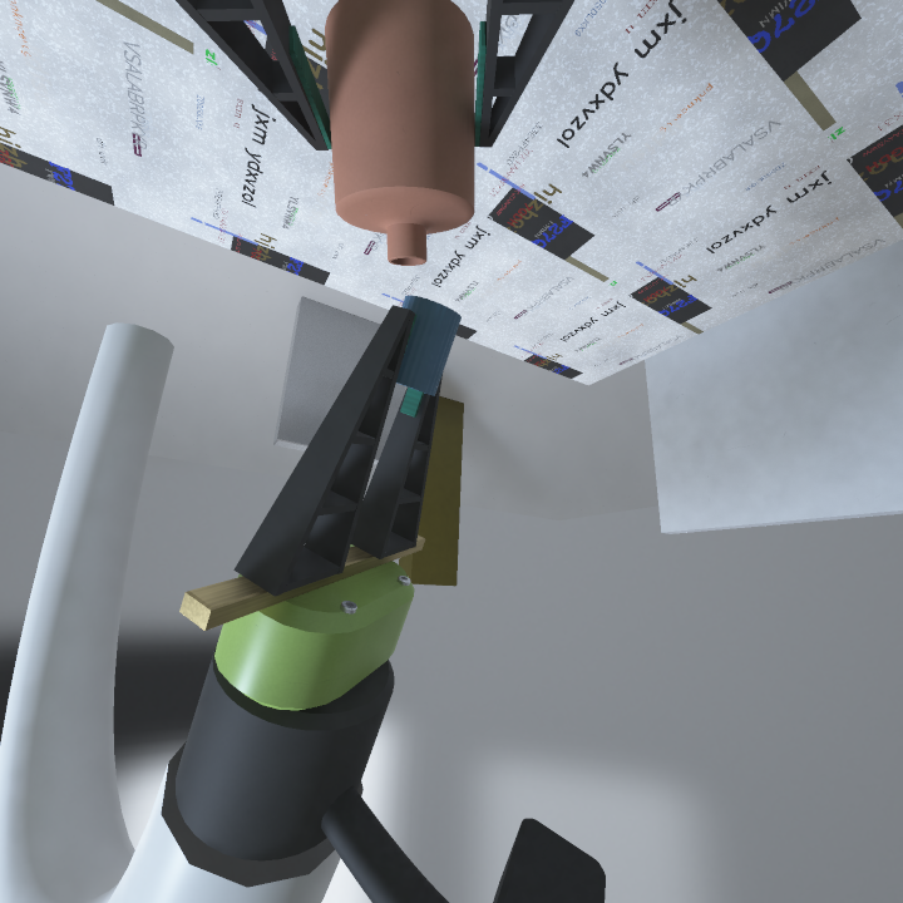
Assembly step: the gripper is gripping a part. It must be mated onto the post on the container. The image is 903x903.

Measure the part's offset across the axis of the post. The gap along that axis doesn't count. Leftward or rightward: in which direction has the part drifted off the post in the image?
Rightward
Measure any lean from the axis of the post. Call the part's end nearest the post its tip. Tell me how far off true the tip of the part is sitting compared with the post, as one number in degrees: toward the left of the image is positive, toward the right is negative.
-20°
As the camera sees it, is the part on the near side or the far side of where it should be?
the far side
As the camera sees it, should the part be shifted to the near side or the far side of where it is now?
the near side
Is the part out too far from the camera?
Yes
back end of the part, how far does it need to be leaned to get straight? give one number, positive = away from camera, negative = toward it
+4°
